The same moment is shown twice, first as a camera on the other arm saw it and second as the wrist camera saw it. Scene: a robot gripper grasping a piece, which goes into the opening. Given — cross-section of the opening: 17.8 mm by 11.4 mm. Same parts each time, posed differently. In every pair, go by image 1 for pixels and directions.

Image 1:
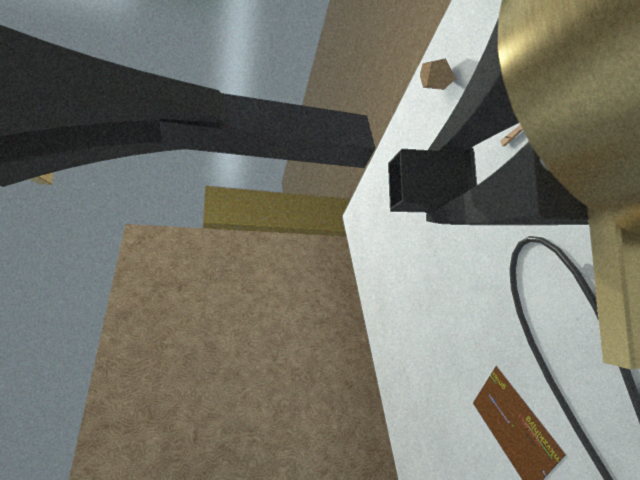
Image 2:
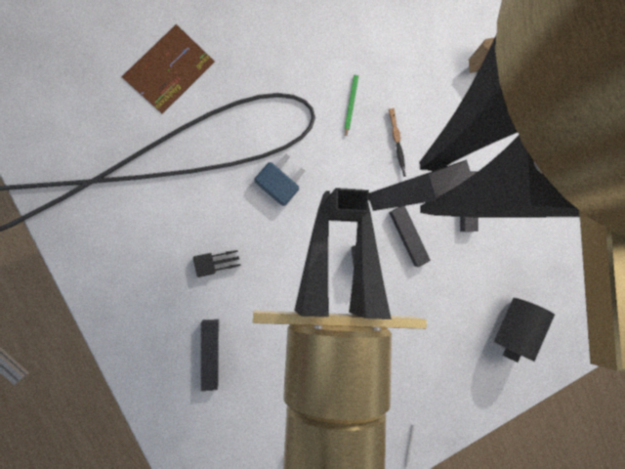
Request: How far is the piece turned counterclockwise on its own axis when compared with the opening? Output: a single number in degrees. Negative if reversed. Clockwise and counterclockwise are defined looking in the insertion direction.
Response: 21.8
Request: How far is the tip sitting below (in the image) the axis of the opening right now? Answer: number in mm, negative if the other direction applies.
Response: -14.0
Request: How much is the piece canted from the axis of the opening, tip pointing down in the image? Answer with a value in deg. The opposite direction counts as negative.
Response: 3.0
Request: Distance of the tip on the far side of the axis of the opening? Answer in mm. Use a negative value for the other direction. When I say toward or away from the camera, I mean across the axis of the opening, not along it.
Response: 5.6
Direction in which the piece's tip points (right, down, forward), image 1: [0.95, 0.04, 0.30]

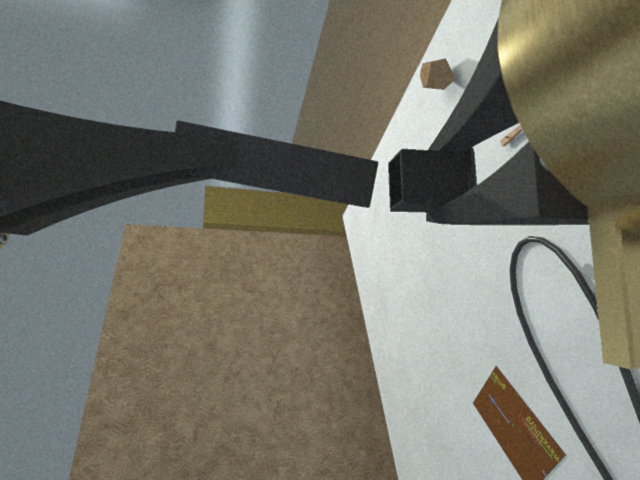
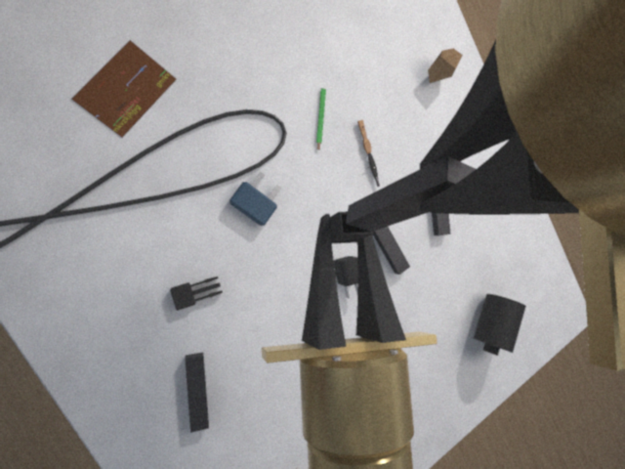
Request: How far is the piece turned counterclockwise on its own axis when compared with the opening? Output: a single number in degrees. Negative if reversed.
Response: -15.5
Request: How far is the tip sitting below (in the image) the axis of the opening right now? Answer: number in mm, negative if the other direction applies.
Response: 2.0
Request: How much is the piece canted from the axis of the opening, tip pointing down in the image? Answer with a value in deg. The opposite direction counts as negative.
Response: 8.4
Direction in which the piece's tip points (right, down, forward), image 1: [0.98, 0.17, 0.11]

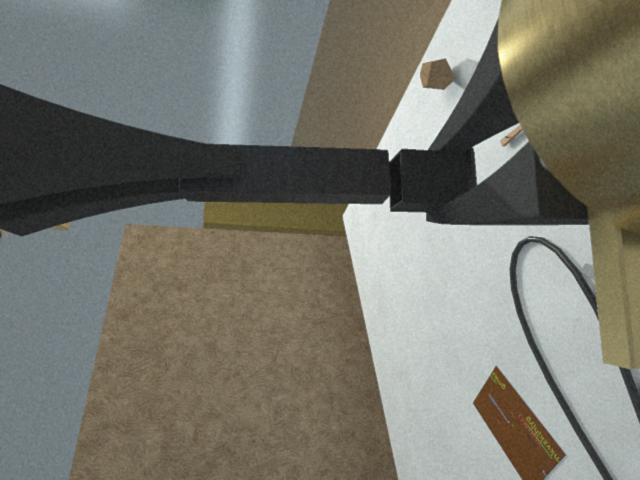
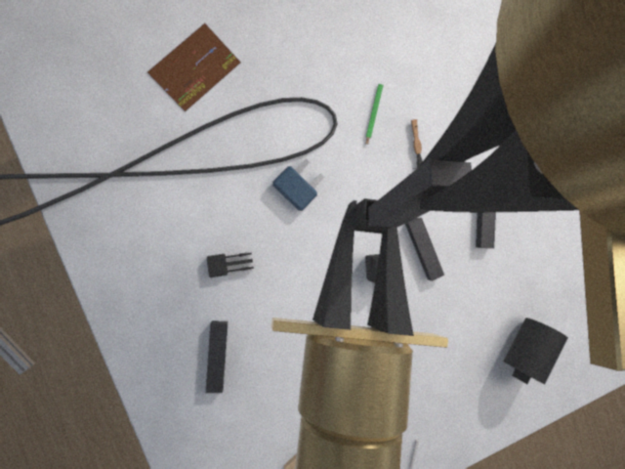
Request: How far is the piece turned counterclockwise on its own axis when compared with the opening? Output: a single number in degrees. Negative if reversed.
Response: 3.6
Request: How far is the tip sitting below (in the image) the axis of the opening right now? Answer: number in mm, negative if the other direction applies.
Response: -1.1
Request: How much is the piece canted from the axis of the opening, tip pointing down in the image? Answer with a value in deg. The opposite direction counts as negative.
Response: -1.2
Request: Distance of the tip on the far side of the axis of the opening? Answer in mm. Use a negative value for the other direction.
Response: -4.1
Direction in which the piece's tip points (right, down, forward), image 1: [0.99, 0.00, 0.11]

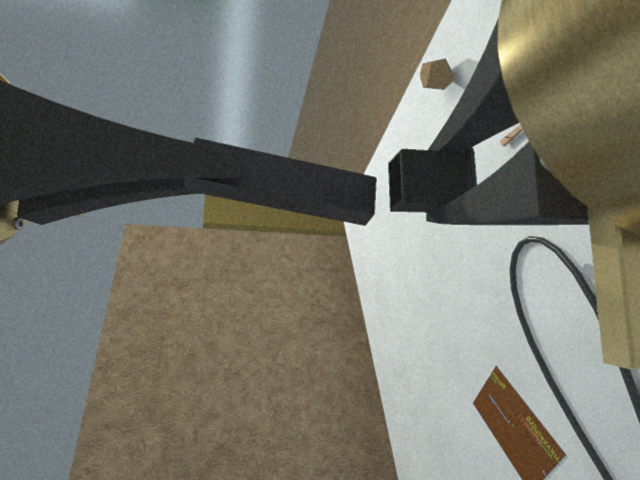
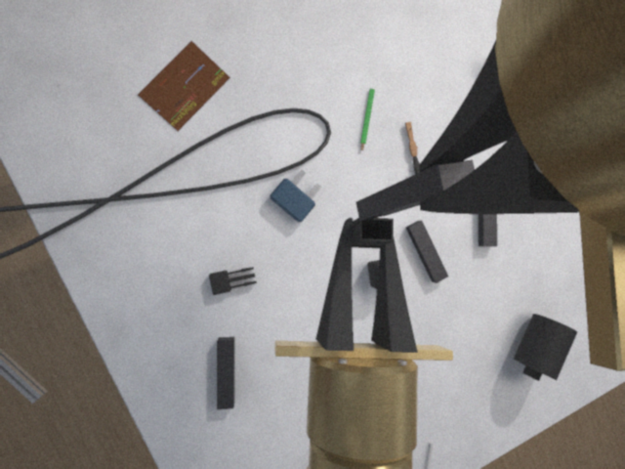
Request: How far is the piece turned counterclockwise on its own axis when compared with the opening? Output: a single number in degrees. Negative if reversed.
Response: 13.6
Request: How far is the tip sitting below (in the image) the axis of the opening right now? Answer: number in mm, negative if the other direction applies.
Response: 8.4
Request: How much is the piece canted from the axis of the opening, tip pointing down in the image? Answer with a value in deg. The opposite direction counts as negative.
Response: 9.4
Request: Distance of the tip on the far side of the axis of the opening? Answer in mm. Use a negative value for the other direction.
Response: 8.5
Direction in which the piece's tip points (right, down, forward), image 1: [0.97, 0.18, 0.15]
